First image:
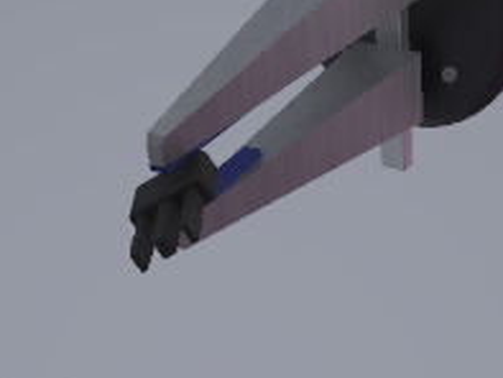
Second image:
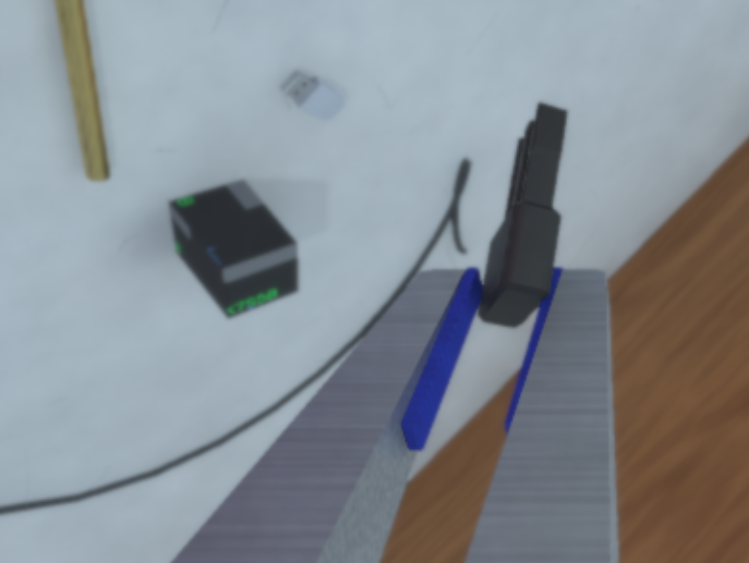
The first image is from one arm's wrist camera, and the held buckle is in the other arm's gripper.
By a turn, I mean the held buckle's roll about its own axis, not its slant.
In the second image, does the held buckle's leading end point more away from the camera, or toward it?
away

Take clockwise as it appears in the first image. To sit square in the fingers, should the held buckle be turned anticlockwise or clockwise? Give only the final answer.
clockwise

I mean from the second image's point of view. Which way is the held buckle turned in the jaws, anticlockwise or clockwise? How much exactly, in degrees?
clockwise, 27°

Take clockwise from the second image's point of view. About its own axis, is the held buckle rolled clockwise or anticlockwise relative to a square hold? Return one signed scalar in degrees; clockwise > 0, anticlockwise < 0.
27
